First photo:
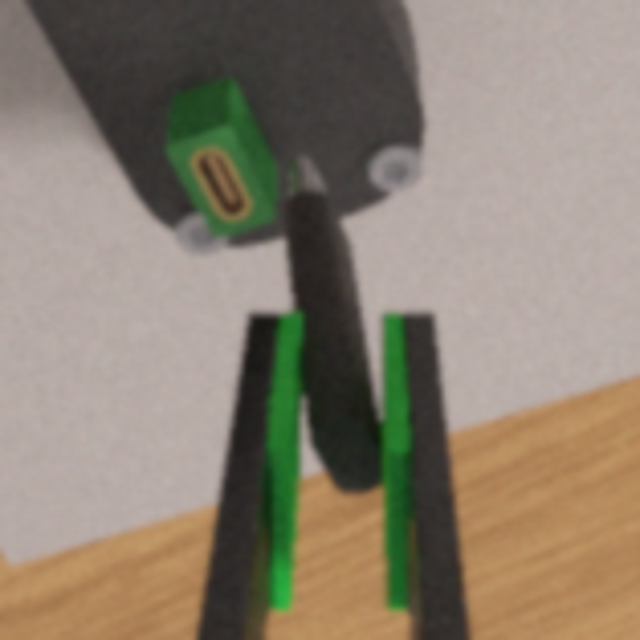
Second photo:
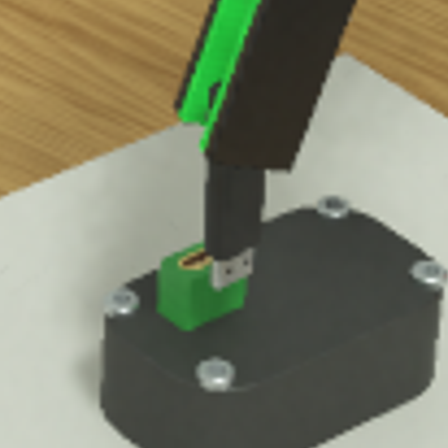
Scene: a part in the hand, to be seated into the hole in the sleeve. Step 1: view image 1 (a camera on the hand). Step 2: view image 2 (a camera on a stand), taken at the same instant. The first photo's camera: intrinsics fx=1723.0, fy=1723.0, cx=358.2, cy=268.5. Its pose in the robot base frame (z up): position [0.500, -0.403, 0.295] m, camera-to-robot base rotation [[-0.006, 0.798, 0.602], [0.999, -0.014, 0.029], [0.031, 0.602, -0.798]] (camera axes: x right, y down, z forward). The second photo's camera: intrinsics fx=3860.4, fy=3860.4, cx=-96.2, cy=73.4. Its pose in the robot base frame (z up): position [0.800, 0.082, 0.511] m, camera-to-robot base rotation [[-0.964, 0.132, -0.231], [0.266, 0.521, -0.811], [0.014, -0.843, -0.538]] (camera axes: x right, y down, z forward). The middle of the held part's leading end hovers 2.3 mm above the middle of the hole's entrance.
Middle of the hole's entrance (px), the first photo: x=221, y=184
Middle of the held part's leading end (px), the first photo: x=310, y=184
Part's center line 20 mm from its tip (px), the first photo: x=327, y=307
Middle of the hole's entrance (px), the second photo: x=204, y=257
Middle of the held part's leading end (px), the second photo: x=232, y=277
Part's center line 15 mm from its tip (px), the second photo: x=234, y=207
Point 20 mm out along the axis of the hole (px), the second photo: x=210, y=158
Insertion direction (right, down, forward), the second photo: [-0.01, 0.84, 0.54]
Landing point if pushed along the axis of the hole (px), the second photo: x=231, y=289
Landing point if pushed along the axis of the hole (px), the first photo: x=310, y=172
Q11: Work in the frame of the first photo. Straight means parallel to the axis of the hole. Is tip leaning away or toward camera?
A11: toward
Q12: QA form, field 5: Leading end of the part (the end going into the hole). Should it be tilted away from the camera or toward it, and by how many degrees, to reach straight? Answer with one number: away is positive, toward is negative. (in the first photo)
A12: 3°
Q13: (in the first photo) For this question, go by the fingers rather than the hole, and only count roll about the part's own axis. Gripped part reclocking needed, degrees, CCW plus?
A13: -20°
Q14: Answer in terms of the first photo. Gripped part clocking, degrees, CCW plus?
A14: +20°
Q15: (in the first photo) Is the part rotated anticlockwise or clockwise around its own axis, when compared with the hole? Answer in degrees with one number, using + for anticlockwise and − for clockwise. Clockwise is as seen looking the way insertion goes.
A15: -1
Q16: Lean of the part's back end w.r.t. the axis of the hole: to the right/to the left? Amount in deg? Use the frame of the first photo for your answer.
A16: 5° right
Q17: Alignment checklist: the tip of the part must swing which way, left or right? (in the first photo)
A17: right
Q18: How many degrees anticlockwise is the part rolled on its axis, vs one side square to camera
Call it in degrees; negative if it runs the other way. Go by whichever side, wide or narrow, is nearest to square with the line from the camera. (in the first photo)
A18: 15
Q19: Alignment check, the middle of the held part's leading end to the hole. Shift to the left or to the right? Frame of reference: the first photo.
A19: Left
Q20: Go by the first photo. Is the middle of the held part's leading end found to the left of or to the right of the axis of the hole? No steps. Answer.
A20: Right
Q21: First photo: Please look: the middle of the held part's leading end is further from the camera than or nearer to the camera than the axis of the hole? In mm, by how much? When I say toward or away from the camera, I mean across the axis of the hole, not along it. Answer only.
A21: 1.8 mm nearer
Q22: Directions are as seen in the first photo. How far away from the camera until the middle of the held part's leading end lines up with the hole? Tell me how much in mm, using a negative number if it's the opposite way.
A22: 1.8
